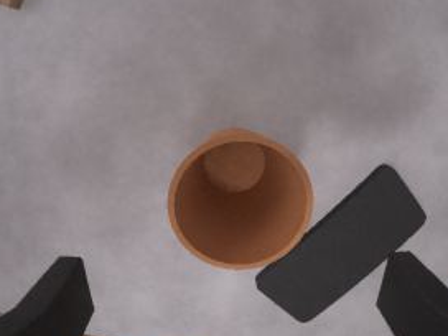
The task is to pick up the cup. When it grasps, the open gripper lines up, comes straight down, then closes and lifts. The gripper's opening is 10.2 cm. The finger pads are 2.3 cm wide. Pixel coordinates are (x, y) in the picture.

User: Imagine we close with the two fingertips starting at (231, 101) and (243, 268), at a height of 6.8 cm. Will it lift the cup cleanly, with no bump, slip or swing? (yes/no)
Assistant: yes
